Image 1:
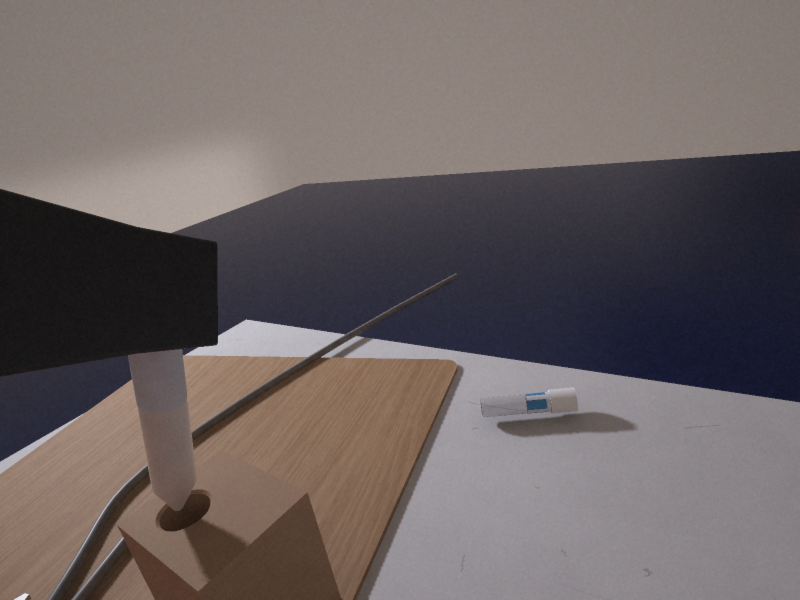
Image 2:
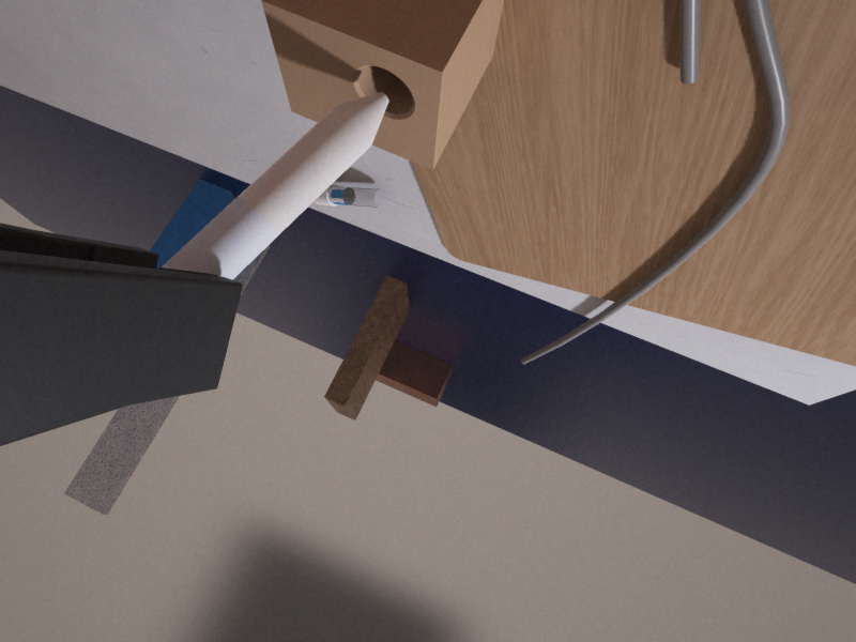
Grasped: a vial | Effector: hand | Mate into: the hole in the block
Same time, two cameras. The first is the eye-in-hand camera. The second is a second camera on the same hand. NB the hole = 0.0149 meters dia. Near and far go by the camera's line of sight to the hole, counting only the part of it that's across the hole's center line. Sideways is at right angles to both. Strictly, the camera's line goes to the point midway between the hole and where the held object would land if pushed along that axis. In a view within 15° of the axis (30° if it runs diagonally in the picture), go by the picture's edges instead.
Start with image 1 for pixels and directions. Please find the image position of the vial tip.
(178,506)
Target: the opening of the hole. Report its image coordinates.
(184,509)
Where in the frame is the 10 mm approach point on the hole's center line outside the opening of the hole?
(173,483)
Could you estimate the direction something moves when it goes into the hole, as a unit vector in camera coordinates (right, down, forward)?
[0.18, 0.91, 0.38]
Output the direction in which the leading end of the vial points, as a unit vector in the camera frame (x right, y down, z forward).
[-0.11, 0.86, 0.49]
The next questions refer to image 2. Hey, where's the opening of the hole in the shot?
(384,93)
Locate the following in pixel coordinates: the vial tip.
(384,97)
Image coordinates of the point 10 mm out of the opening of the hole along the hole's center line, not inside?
(365,124)
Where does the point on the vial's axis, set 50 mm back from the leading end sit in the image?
(231,241)
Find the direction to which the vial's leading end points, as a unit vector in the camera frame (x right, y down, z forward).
[0.67, -0.72, 0.20]
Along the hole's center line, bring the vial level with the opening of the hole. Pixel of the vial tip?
(387,92)
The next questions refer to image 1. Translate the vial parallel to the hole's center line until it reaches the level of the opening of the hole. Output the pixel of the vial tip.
(179,510)
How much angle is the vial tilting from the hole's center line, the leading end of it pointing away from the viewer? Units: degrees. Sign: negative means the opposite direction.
15
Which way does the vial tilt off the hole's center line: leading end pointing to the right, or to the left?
left
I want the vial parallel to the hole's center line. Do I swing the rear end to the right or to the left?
left
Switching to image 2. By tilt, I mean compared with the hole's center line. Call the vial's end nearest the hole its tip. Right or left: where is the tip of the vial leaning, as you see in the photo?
right
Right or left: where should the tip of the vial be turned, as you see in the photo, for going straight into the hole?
left
